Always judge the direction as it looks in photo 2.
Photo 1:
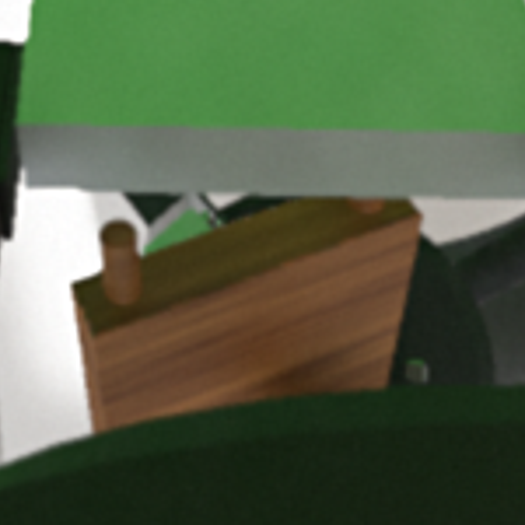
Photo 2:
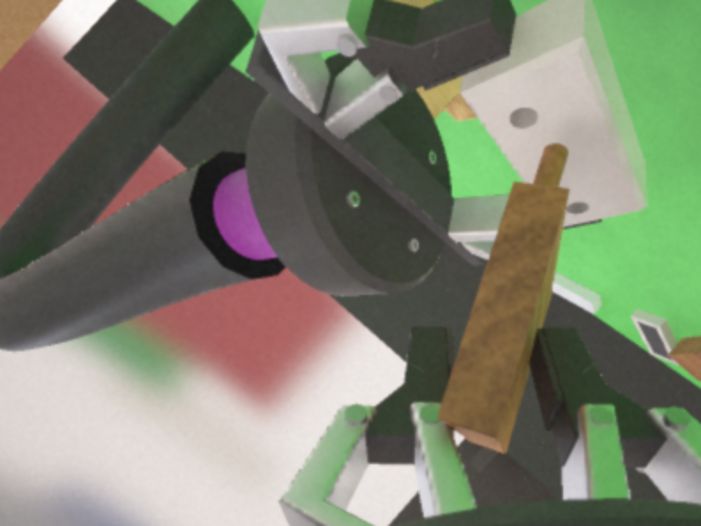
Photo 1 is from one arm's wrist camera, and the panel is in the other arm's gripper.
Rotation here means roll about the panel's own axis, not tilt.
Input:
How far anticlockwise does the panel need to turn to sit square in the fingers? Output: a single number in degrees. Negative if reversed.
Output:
-14
